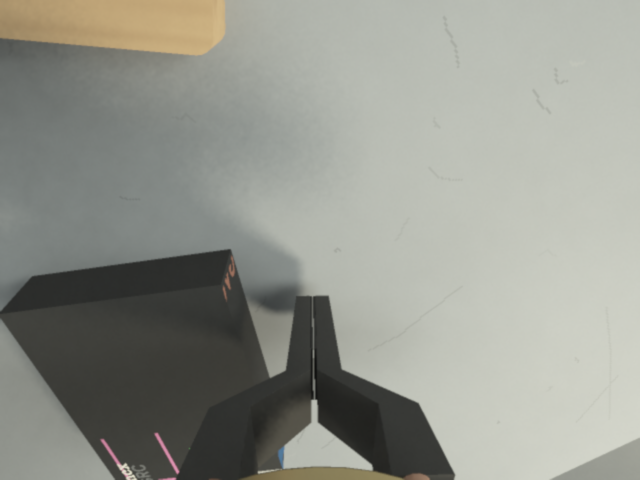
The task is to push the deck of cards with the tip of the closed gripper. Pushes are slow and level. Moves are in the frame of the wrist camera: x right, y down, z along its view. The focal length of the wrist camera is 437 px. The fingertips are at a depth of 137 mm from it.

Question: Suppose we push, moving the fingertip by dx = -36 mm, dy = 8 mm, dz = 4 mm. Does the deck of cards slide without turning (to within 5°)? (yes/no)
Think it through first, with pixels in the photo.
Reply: The push goes from [312, 321] to [202, 344].
In the photo, it goes mostly left.
The center of mass is at [169, 382].
The push's line passes above the center of mass.
Pushing left, above the center of mass, turns it counterclockwise.
Answer: no

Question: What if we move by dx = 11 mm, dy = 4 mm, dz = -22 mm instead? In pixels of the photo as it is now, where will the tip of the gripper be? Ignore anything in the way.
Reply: [354, 352]

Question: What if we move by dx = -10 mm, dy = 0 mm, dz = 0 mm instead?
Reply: [279, 321]
